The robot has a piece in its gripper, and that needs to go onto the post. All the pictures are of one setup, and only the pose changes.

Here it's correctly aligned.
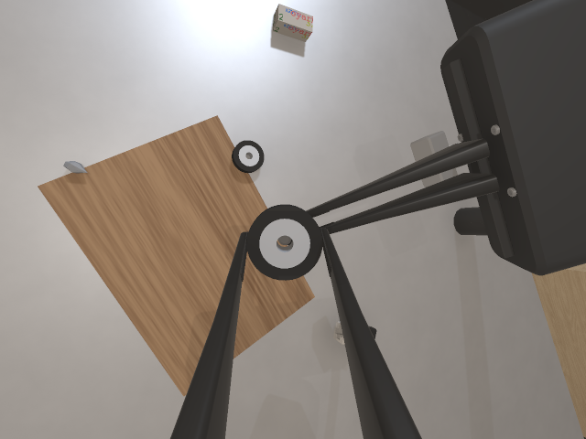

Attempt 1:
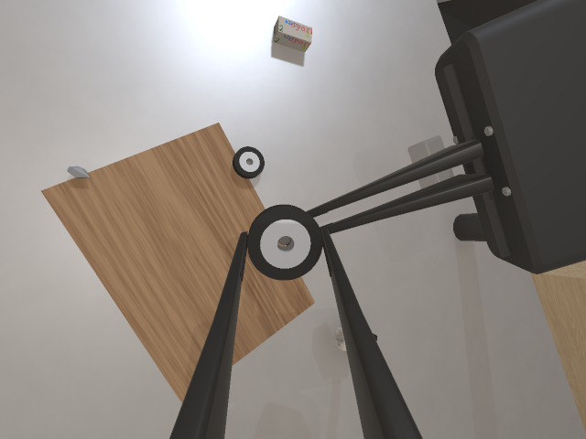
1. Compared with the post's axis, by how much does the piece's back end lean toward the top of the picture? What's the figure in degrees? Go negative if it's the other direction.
-3
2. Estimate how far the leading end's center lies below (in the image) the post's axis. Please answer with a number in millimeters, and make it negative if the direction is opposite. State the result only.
-0.3
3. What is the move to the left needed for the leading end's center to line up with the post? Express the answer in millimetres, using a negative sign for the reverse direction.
-0.4
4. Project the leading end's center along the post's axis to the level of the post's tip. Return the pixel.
(283,238)
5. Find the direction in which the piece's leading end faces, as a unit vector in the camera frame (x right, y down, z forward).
[-0.13, -0.15, 0.98]
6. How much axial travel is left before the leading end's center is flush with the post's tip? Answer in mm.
Can't tell exactly when looking along the axis: about 0 to 7 mm. A side view would settle it.

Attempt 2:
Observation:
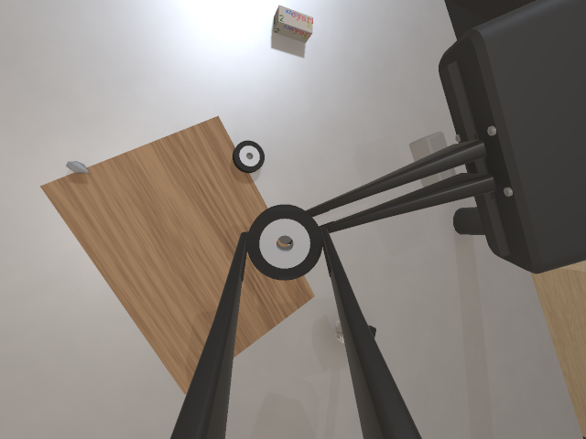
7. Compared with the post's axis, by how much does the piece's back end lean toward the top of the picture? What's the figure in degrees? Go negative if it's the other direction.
0
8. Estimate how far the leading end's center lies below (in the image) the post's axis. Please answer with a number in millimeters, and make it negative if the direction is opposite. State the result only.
+0.1
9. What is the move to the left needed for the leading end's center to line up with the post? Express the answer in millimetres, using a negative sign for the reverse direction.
-0.3
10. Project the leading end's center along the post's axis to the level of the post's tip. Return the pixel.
(284,238)
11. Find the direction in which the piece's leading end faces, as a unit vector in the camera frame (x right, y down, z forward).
[-0.04, -0.13, 0.99]
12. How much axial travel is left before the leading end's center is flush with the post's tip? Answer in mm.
Can't tell exactly when looking along the axis: about 0 to 8 mm. A side view would settle it.

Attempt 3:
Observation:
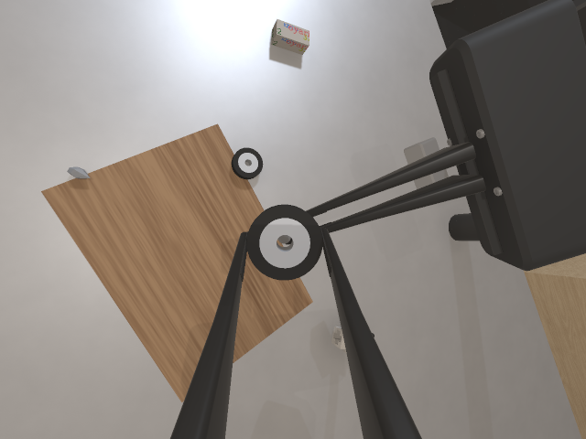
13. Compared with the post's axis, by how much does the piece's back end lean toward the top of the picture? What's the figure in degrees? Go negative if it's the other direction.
0
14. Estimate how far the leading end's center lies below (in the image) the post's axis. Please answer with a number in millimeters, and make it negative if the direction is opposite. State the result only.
-0.2
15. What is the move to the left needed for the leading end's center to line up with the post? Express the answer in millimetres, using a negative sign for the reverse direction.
0.0
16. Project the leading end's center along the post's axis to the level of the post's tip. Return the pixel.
(284,237)
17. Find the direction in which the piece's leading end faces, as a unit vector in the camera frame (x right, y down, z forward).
[-0.05, -0.10, 0.99]
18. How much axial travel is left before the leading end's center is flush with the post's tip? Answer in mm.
Can't tell exactly when looking along the axis: about 0 to 12 mm. A side view would settle it.

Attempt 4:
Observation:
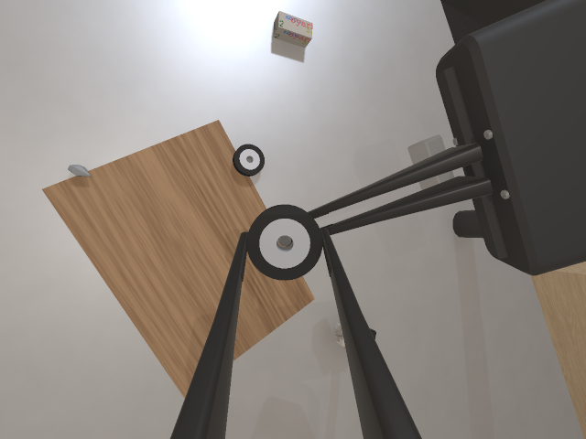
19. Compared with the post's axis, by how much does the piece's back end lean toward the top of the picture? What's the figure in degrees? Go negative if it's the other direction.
0
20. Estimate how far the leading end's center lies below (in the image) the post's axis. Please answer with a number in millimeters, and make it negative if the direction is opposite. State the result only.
-1.5
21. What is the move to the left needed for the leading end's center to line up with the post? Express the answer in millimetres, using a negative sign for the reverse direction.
-0.1
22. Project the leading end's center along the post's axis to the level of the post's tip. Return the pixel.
(284,237)
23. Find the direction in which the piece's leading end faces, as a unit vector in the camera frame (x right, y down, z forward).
[-0.04, -0.12, 0.99]
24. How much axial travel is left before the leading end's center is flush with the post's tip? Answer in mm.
Can't tell exactly when looking along the axis: about 0 to 9 mm. A side view would settle it.

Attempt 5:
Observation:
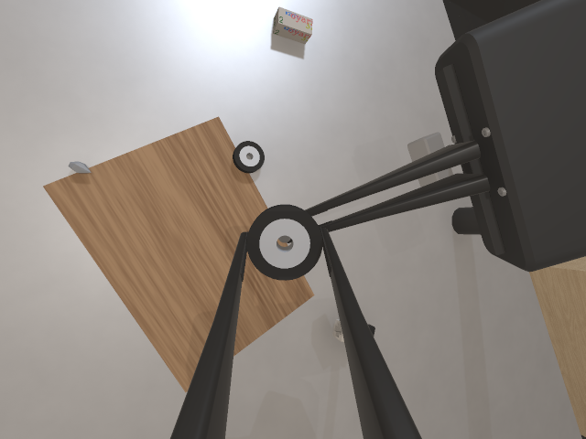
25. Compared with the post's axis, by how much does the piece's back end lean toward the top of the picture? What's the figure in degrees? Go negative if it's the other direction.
0
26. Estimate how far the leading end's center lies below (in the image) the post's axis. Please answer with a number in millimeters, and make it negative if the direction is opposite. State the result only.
0.0
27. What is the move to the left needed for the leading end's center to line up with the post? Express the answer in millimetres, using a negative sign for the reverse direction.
0.0
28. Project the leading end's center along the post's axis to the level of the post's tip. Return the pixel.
(284,236)
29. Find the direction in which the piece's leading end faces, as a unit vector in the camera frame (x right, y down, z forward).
[-0.04, -0.13, 0.99]
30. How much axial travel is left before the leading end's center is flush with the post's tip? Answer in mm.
Can't tell exactly when looking along the axis: about 0 to 12 mm. A side view would settle it.

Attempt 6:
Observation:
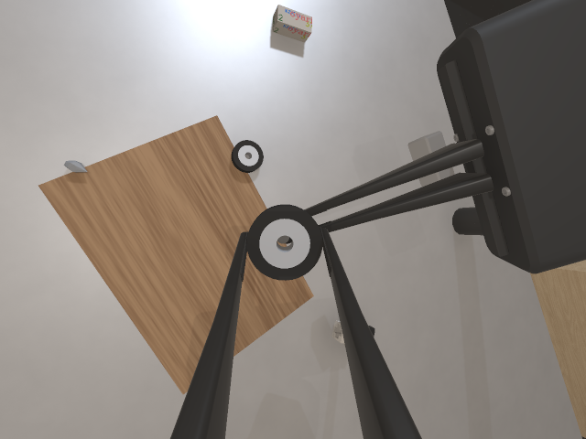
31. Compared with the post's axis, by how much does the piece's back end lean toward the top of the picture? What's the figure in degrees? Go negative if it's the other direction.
0
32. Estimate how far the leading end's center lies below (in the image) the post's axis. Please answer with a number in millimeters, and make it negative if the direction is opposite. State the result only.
+0.4
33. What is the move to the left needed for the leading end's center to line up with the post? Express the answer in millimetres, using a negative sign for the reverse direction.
+1.2
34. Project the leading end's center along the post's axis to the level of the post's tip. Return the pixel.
(284,238)
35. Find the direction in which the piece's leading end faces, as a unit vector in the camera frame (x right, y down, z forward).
[-0.04, -0.13, 0.99]
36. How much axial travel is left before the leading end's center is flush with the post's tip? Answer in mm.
Can't tell exactly when looking along the axis: about 0 to 7 mm. A side view would settle it.

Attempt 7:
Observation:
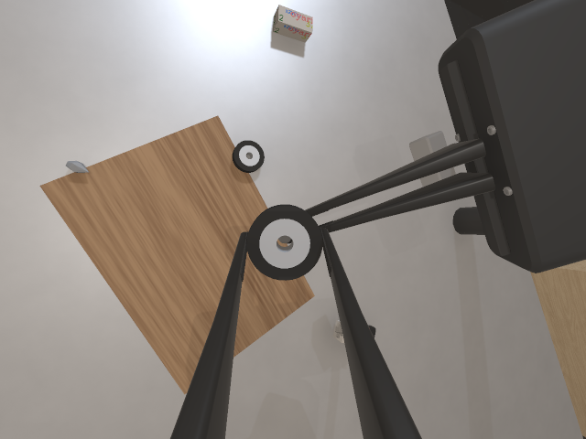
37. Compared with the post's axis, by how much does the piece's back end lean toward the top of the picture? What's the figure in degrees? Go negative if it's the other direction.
0
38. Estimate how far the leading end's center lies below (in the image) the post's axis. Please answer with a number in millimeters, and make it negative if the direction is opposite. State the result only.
+0.4
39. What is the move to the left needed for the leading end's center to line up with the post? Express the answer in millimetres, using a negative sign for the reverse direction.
-0.1
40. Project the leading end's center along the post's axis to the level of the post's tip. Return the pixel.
(284,238)
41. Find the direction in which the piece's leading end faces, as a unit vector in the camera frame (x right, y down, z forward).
[-0.04, -0.13, 0.99]
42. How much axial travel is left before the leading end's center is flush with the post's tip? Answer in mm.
Can't tell exactly when looking along the axis: about 0 to 8 mm. A side view would settle it.
